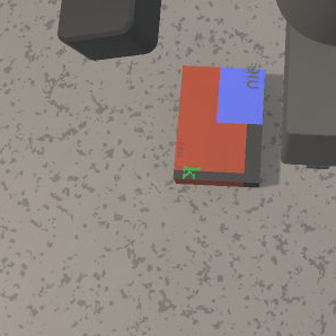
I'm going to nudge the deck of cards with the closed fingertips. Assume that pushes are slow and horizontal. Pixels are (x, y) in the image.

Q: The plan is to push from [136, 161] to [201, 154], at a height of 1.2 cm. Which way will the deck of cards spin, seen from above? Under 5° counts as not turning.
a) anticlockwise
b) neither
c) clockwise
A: a
